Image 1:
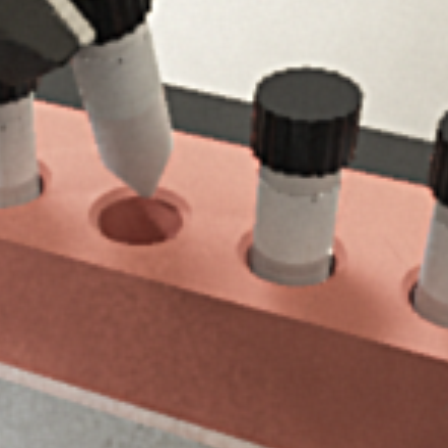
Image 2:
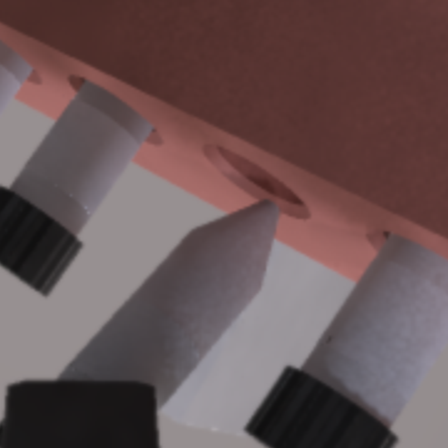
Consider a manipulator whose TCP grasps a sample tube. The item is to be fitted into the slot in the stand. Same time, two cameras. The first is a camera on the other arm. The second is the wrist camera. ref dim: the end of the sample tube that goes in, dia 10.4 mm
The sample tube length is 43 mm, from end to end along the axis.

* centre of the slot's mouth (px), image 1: (140, 214)
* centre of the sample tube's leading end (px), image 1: (147, 191)
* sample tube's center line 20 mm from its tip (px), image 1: (122, 93)
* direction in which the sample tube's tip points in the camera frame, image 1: [0.23, 0.55, 0.81]
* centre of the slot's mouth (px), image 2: (255, 182)
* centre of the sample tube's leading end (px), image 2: (271, 207)
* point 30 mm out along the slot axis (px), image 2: (104, 401)
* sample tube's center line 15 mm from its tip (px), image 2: (193, 296)
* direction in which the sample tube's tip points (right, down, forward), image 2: [0.65, -0.67, 0.37]
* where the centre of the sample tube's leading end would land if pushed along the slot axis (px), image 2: (273, 203)
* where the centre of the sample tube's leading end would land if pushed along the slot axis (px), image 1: (147, 194)
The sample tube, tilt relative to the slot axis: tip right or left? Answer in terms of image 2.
right
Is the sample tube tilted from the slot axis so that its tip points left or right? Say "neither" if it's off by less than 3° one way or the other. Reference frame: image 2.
right
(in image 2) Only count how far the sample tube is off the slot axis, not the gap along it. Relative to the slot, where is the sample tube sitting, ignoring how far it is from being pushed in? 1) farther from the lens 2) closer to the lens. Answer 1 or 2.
1
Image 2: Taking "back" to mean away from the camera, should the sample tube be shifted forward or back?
forward
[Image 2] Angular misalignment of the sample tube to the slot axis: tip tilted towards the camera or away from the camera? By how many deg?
17.8° away
